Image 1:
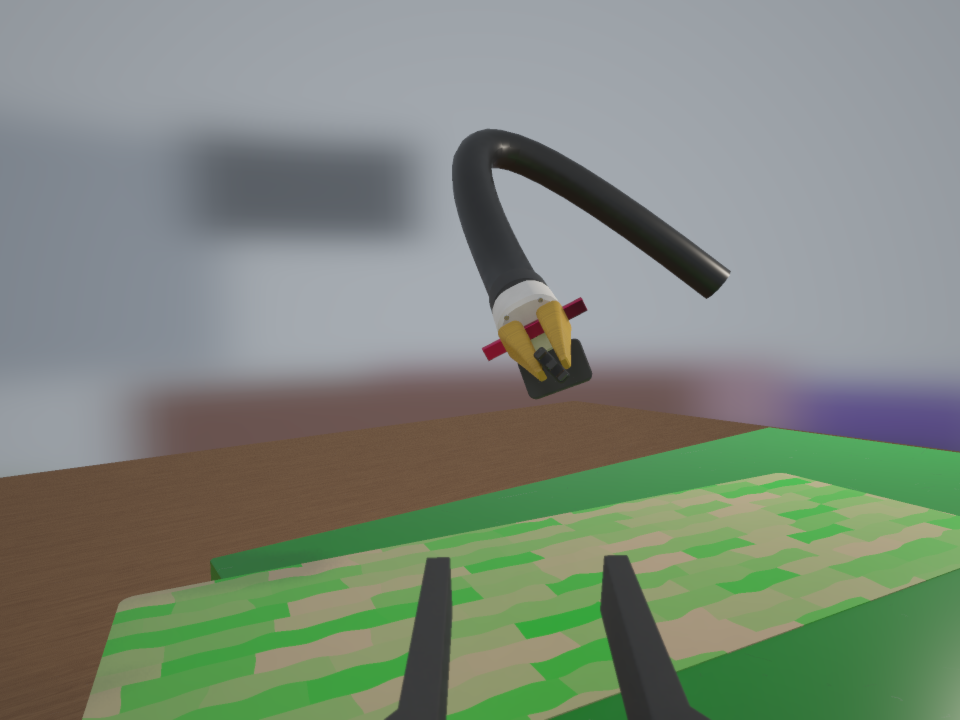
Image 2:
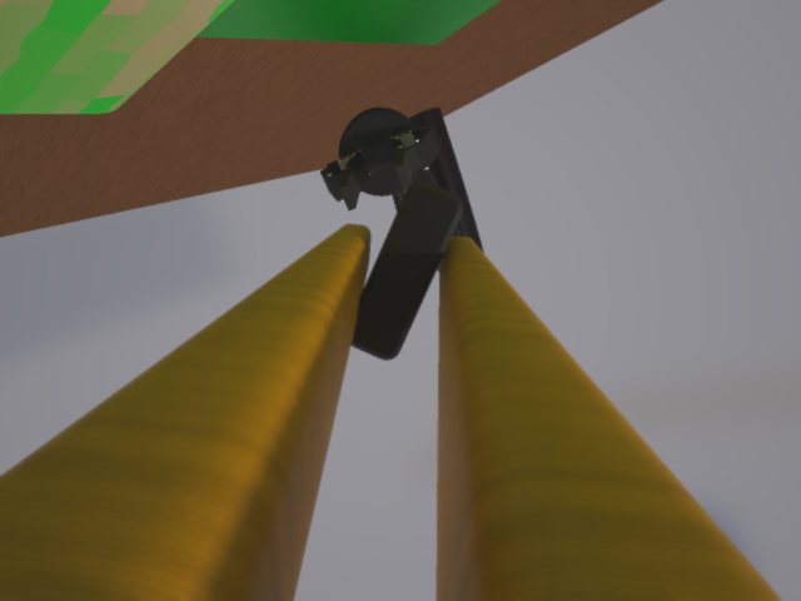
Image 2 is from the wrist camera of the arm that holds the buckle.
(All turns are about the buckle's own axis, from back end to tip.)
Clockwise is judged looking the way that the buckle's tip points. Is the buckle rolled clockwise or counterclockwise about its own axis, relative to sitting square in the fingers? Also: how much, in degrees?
clockwise, 17.4 degrees
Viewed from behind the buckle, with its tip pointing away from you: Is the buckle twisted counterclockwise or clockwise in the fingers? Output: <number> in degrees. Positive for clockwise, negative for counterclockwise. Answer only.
17.4
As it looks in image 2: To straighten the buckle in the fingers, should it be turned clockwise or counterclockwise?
counterclockwise
